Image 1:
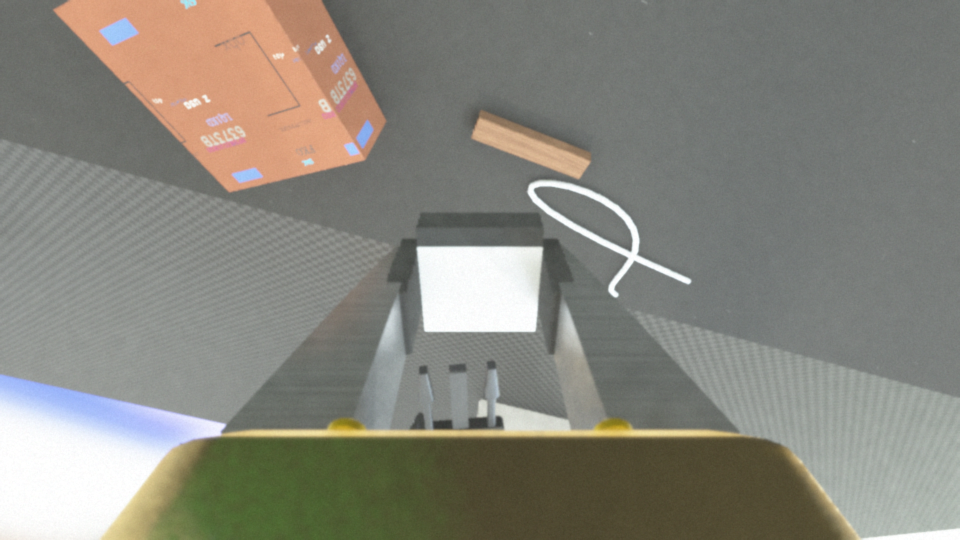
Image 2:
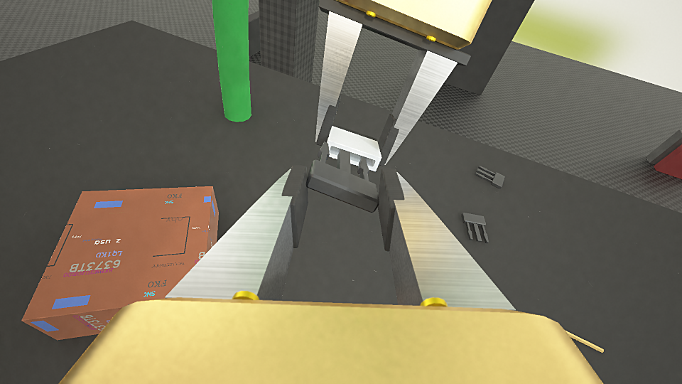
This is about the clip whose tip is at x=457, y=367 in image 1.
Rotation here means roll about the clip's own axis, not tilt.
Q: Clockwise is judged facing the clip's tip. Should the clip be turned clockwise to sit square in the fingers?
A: yes
